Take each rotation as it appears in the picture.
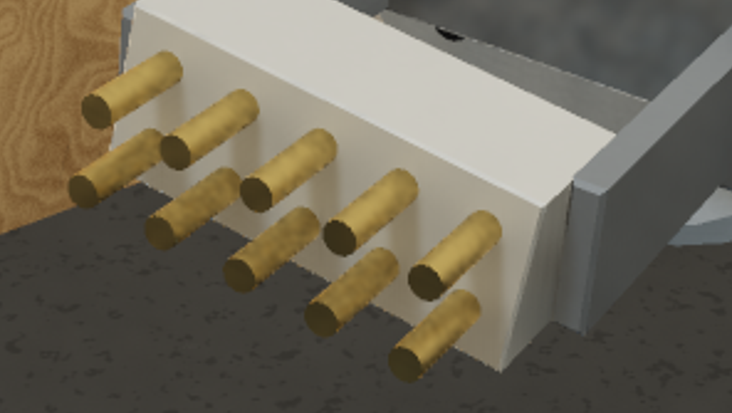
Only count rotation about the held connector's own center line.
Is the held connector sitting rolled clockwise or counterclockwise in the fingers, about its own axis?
clockwise

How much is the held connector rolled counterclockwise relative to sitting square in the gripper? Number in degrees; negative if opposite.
-6
